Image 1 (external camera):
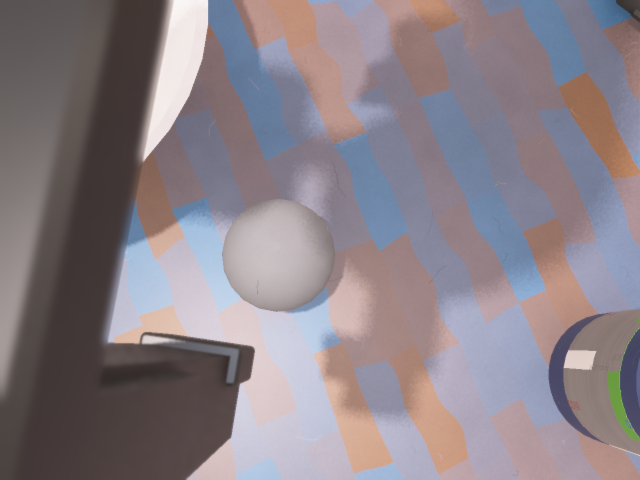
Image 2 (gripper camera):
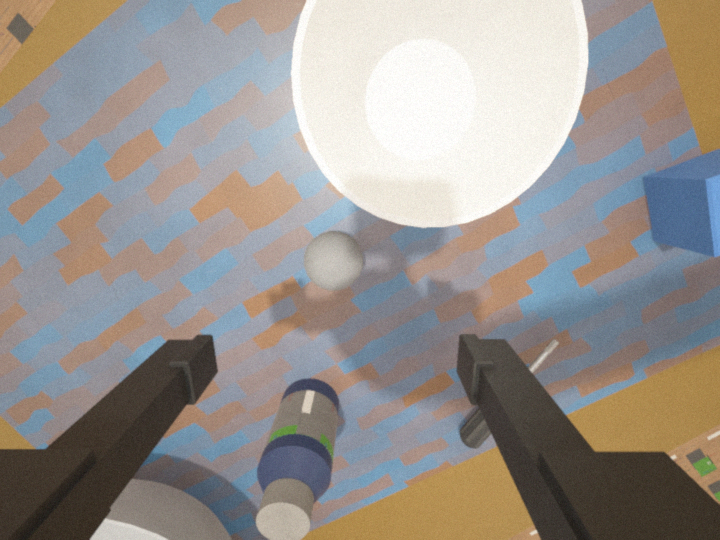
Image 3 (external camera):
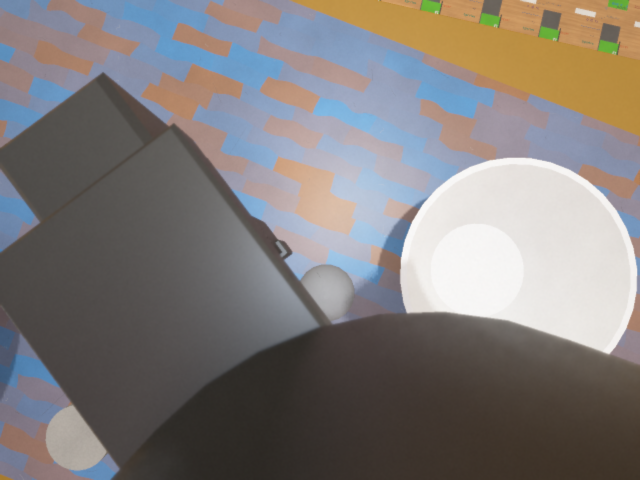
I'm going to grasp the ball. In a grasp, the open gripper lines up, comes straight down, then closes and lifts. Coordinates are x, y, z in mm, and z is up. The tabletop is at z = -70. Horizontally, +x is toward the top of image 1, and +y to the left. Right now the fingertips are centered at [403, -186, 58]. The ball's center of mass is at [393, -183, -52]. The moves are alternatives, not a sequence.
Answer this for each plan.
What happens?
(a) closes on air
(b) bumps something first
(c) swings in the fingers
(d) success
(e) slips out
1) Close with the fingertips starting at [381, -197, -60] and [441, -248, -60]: b
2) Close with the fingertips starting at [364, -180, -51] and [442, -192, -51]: d
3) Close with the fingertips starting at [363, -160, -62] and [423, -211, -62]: d
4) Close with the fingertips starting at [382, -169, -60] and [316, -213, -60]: b
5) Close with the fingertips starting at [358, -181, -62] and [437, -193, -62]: d
